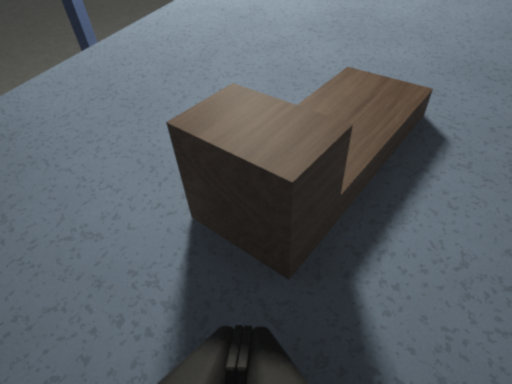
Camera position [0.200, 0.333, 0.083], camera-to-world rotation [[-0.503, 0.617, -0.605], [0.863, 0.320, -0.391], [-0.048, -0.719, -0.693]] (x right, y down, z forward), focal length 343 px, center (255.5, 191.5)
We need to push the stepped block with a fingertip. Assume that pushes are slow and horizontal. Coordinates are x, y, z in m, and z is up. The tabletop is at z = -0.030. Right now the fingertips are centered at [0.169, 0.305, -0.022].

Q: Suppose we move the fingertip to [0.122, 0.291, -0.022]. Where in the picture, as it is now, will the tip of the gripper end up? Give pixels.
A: [278, 225]

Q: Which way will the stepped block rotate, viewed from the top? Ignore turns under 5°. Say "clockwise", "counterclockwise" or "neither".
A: neither

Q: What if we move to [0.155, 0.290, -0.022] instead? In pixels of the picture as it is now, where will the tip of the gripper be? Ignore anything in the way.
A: [227, 290]
